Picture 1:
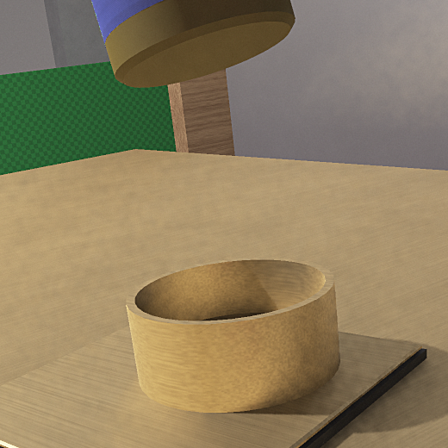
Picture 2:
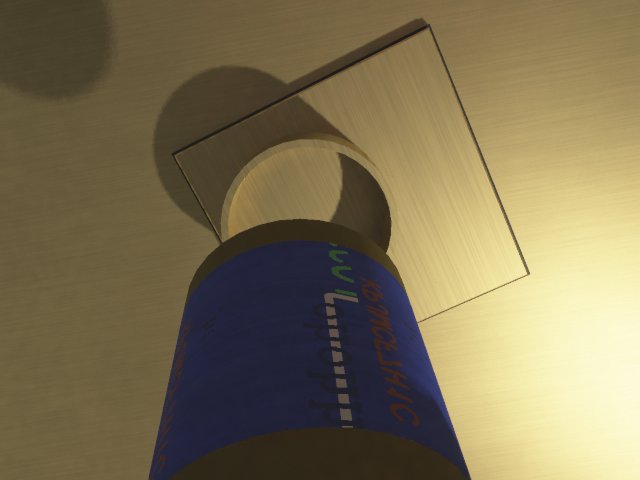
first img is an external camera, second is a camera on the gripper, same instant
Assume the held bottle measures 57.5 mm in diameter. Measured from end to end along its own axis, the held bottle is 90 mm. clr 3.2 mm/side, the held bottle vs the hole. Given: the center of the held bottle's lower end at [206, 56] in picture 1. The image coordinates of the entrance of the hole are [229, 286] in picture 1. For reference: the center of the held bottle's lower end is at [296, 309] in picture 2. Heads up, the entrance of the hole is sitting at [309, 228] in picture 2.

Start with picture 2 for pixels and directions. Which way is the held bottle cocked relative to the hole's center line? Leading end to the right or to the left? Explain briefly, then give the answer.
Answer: Leading end at [296, 309]
30 mm back along its center line: [302, 396]
If it were straight, that would be at [291, 366]
The difference has a component of 12.8 px to the right
At about 4.64 px/mm, that's 12.8 / 4.64 = 2.8 mm
Its rear end leans asin(2.8 / 30) = 5° that way, so its leading end points to the left
=> left
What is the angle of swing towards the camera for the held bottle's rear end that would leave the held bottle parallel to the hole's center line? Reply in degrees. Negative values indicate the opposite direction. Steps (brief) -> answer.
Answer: If it were straight, the held bottle would be seen about 24° from end-on
It's seen about 39° from end-on
Its rear end leans 39 - 24 = 15° further from the camera, so its leading end points nearer to the camera
=> 15
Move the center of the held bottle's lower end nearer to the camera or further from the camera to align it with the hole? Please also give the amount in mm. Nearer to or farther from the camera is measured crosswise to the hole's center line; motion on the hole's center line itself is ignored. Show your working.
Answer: Picture 2: leading end at [296, 309], hole at [309, 228]
Picture 1: leading end at [206, 56], hole at [229, 286]
Let g be the gap along the axis, d the offset away from picture 2's camera, and s the offset to the right in picture 2
s ≈ -2.3 mm
In picture 2 it looks 21.4 mm out along the axis: 0.26 g + 0.96 d + 0.02 s = 21.4
In picture 1 it looks 70.8 mm out along the axis: 0.96 g + 0.28 d - 0.1 s = 70.8
Solving: g = 72.7 mm, d = 2.6 mm
=> 2.6 mm nearer
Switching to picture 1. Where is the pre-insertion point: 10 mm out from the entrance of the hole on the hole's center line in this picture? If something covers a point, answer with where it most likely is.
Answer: [225, 258]
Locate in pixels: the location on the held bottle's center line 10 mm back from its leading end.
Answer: [197, 24]
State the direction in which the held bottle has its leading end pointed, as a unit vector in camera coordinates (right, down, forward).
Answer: [0.29, 0.95, 0.10]
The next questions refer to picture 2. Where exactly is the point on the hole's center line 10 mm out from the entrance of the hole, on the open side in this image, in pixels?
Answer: [309, 235]
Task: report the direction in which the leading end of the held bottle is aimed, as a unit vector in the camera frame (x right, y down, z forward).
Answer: [-0.07, -0.52, 0.85]
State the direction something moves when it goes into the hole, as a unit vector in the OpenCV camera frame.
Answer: [0.00, -0.27, 0.96]
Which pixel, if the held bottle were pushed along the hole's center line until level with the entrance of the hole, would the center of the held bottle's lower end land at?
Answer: [303, 233]
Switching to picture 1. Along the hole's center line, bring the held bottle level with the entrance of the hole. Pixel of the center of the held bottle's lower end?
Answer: [233, 283]
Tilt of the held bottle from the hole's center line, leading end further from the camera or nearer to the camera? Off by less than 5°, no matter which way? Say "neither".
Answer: nearer
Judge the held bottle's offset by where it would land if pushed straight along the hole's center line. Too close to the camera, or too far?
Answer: Too far.
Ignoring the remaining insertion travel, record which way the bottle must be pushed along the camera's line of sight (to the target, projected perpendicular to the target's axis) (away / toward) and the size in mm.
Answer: Toward, 2.9 mm
